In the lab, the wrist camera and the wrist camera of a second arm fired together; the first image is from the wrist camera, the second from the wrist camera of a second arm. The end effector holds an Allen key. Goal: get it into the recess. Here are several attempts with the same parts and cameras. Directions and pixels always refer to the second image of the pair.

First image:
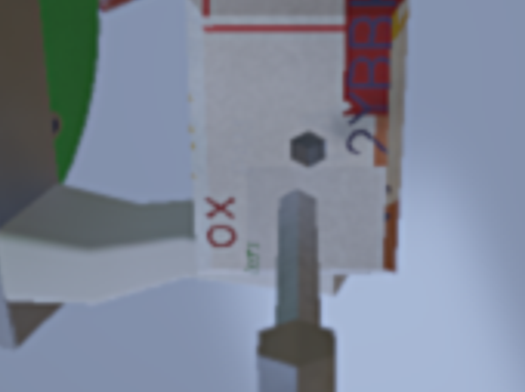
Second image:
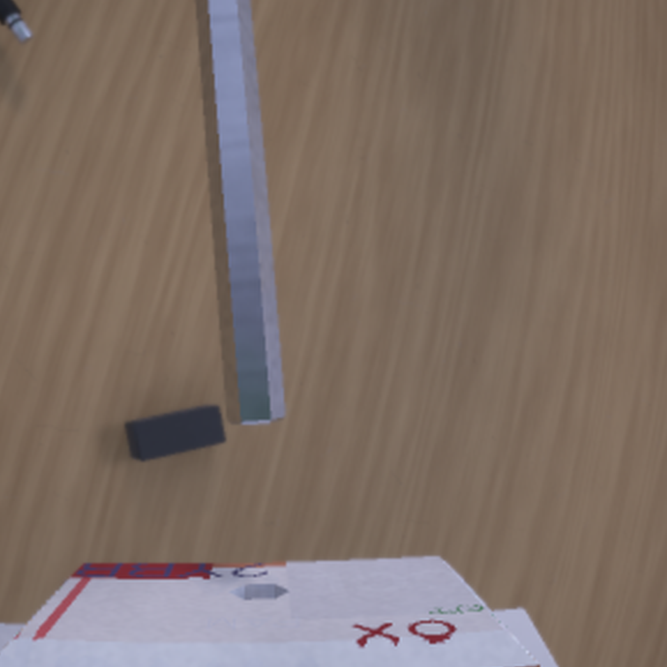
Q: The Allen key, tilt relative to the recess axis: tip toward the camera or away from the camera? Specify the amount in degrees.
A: 0°
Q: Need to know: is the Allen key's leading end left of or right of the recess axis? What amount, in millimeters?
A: 0.1 mm right
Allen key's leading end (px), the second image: (256, 422)
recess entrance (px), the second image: (259, 591)
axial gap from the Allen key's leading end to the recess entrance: 14.0 mm

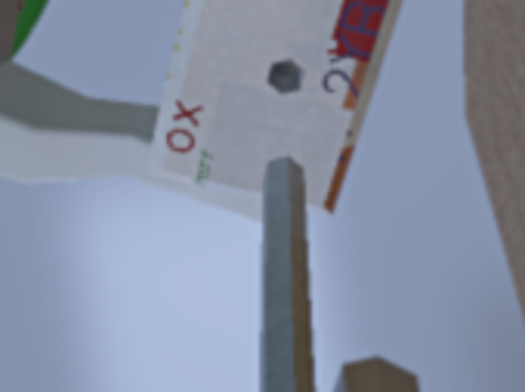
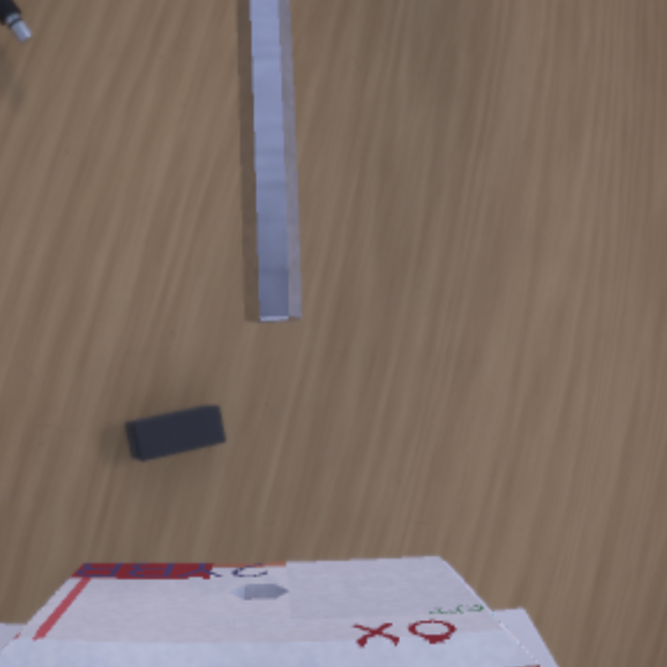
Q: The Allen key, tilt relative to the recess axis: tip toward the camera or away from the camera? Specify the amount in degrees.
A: 0°
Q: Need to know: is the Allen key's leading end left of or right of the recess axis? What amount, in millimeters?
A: 1.6 mm right
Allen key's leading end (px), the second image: (273, 321)
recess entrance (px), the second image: (259, 591)
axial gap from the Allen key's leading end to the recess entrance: 21.8 mm

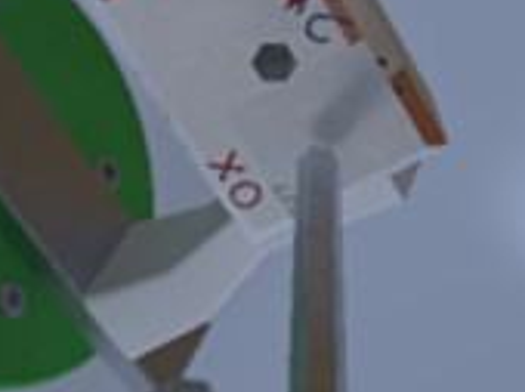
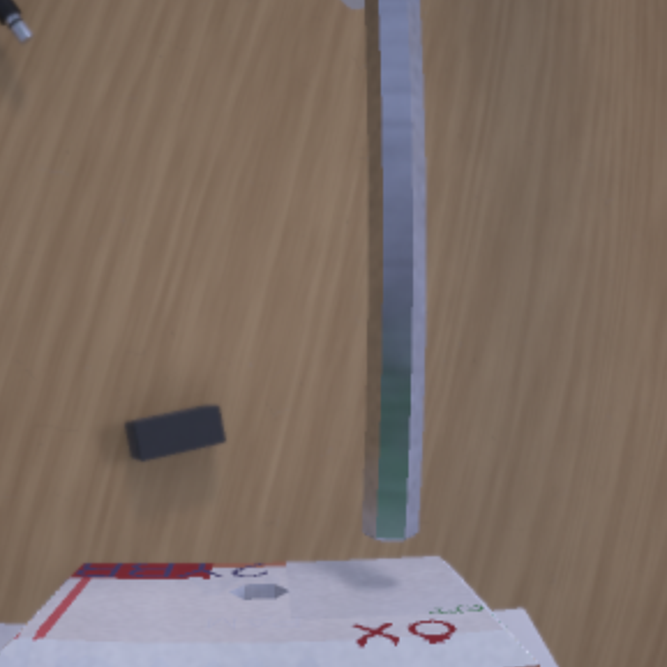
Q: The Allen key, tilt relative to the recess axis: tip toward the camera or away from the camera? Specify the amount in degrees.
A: 3° away
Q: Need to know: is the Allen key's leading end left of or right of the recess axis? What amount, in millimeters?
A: 10.6 mm right
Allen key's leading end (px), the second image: (389, 535)
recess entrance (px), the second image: (259, 591)
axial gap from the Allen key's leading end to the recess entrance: 4.6 mm

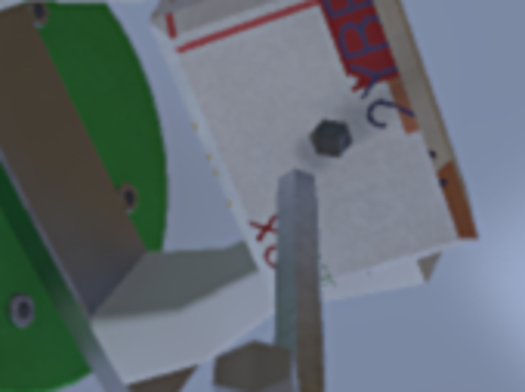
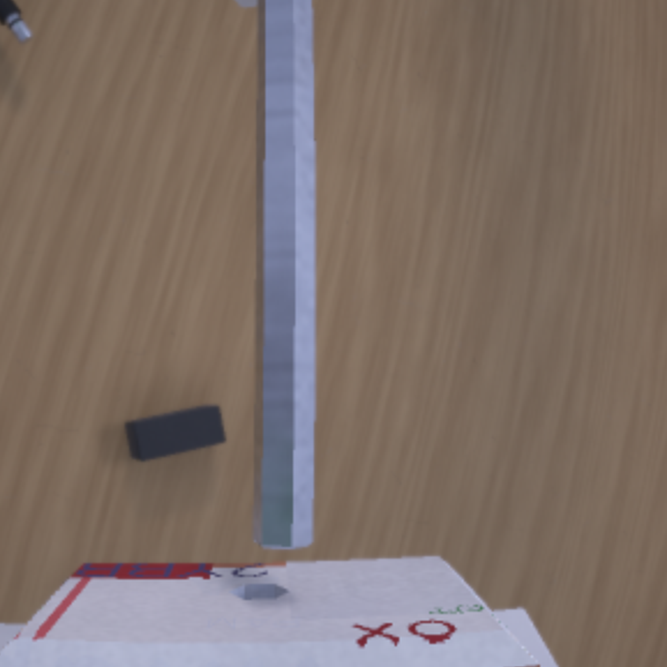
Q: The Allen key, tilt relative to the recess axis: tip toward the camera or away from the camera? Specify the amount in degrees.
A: 2° toward
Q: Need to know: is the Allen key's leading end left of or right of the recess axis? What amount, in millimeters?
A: 1.8 mm right
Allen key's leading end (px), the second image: (282, 544)
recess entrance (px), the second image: (259, 591)
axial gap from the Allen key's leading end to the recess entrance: 5.0 mm

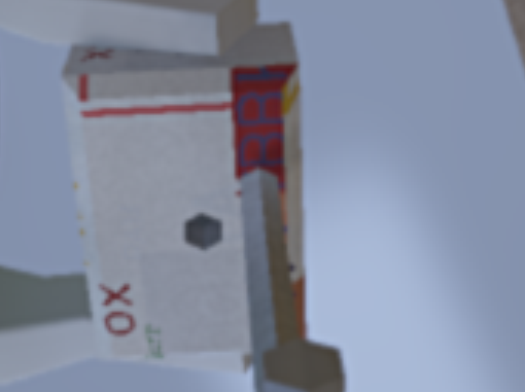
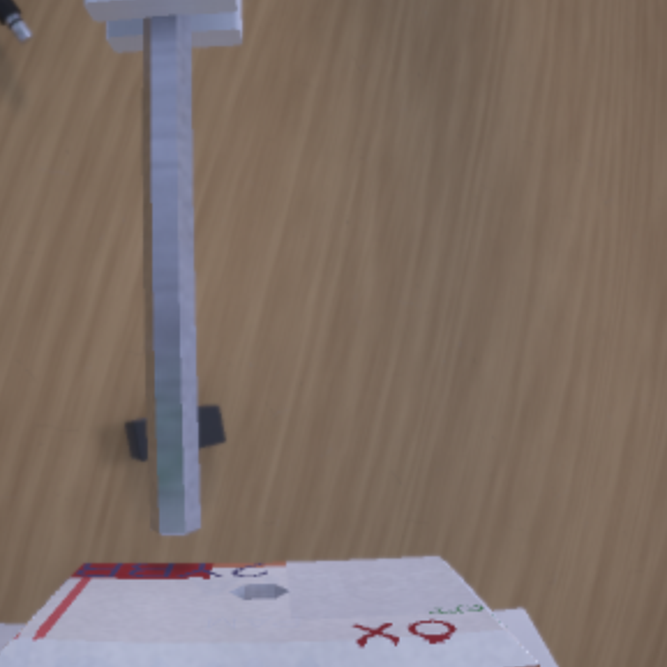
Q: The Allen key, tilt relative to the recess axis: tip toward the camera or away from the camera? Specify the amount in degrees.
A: 0°
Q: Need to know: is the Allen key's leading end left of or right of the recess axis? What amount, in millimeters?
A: 7.0 mm left
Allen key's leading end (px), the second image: (175, 531)
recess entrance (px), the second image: (259, 591)
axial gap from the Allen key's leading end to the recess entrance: 3.8 mm
